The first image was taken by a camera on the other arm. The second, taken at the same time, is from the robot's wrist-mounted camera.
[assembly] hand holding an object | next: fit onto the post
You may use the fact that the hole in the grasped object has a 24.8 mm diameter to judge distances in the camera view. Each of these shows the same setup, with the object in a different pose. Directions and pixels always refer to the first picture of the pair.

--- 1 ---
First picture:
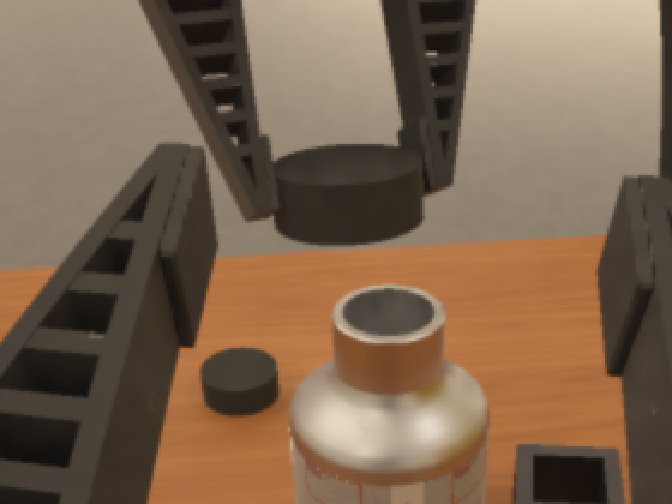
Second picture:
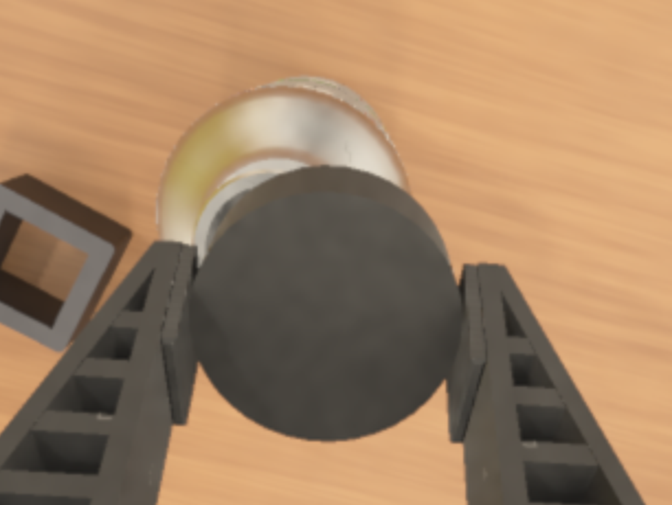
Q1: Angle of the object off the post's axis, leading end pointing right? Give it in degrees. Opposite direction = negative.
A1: +2
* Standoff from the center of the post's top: 0.023 m

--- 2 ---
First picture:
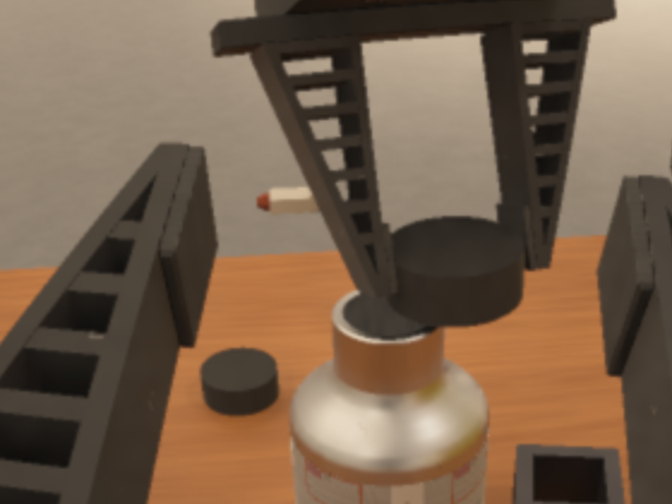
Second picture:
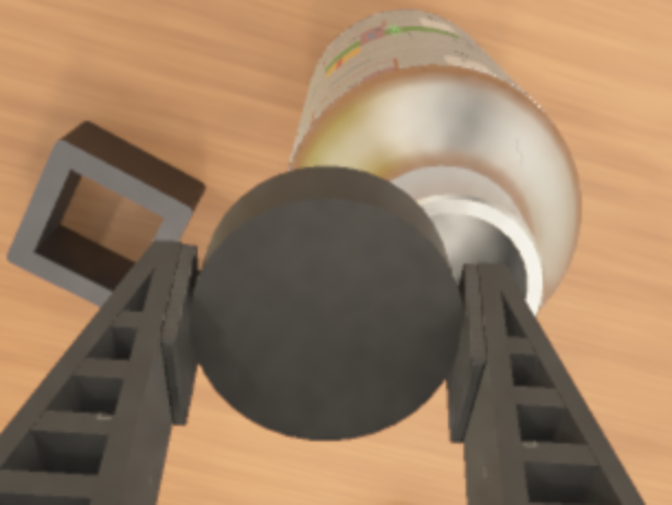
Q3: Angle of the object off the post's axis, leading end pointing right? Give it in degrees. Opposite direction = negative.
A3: +2
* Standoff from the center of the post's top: 0.002 m

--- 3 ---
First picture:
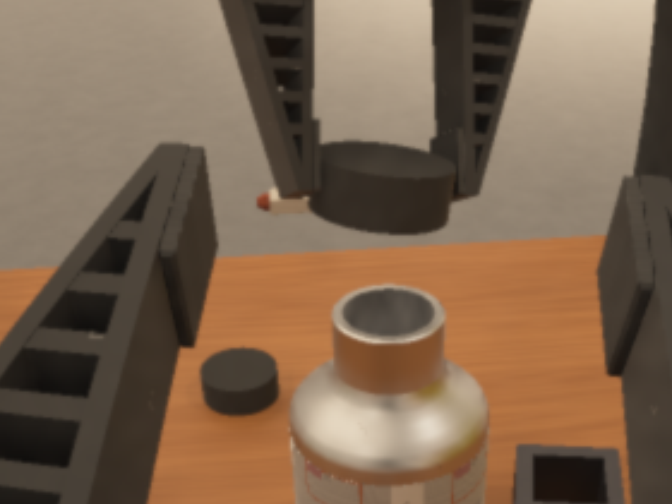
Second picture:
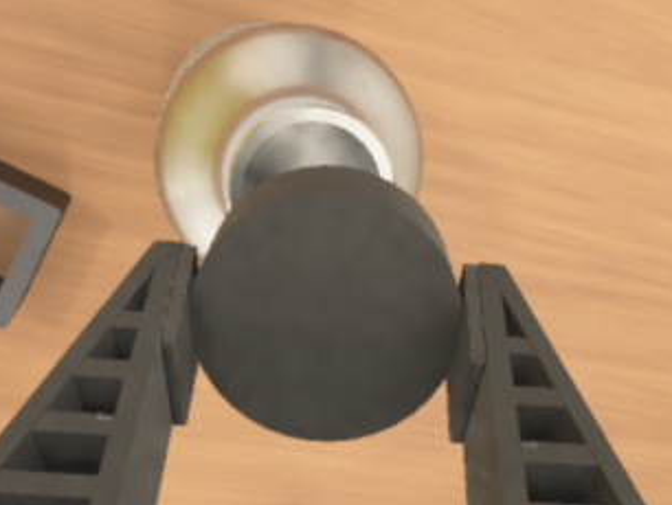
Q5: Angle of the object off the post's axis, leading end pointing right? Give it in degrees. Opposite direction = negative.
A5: -7
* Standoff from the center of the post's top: 0.020 m

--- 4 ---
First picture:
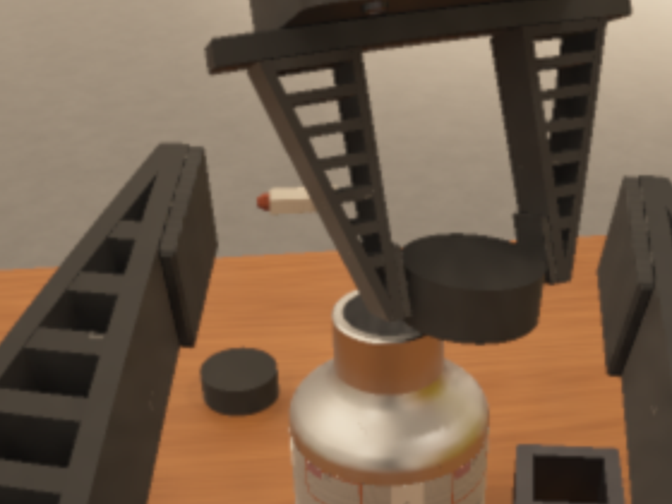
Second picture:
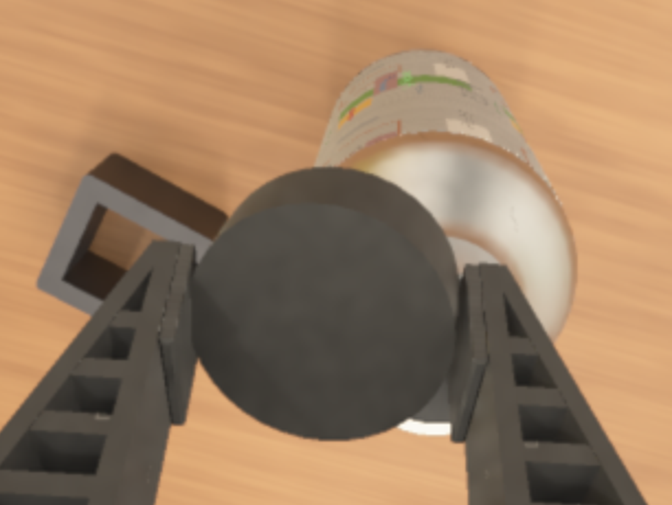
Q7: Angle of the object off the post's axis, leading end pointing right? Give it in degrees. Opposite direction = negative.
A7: -3
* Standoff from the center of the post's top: 0.003 m

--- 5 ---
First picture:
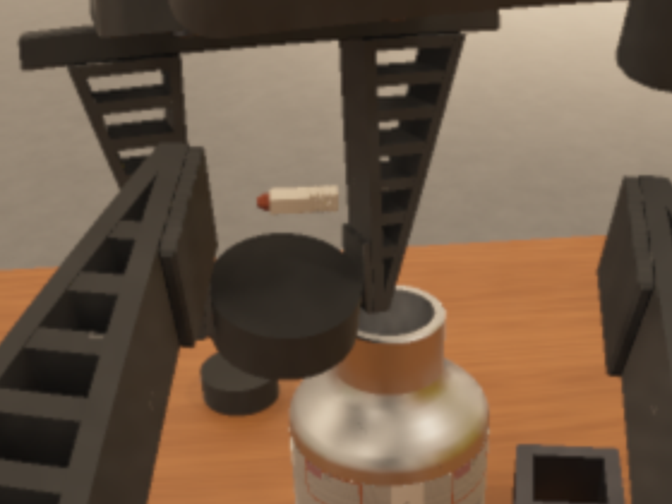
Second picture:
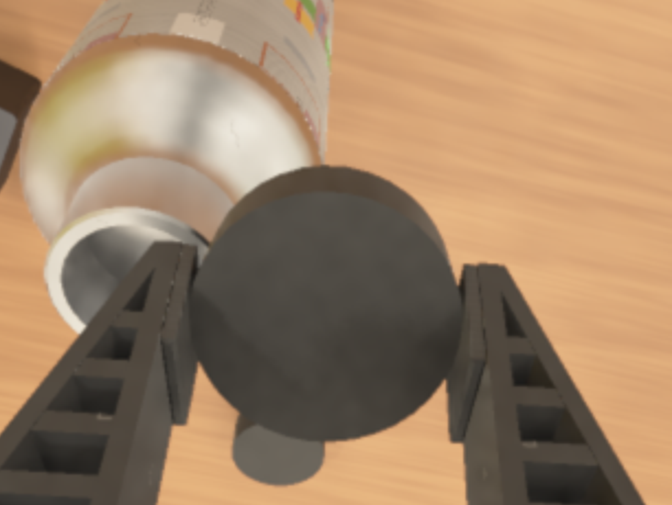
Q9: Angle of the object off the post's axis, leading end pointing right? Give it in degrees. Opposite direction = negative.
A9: -5
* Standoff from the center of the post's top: 0.004 m

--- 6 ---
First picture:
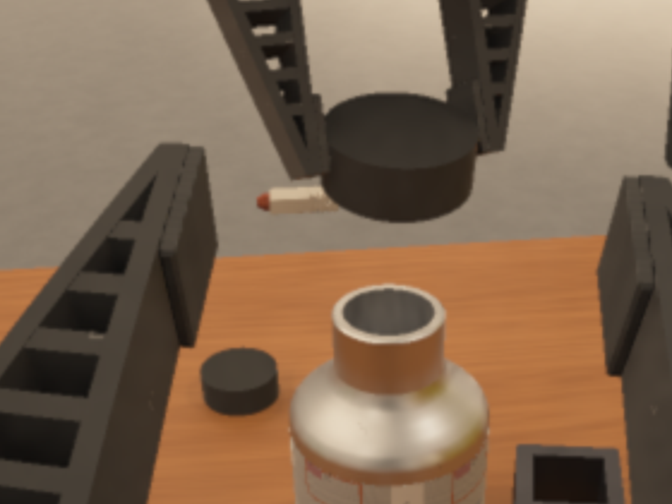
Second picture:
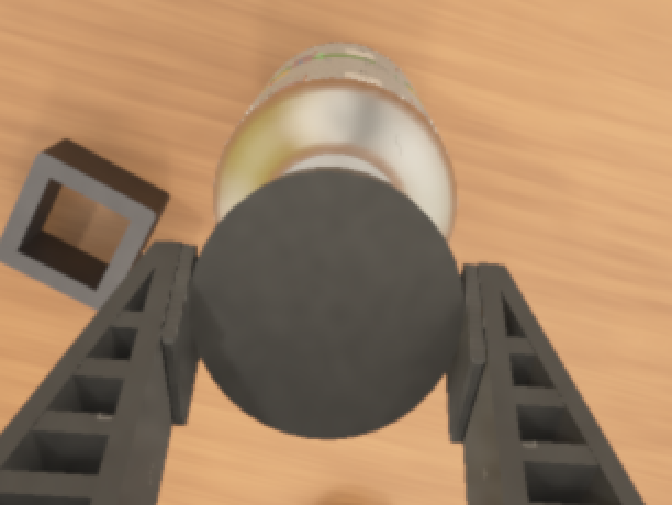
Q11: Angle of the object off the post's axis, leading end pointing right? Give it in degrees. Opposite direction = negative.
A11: -3
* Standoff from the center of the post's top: 0.032 m
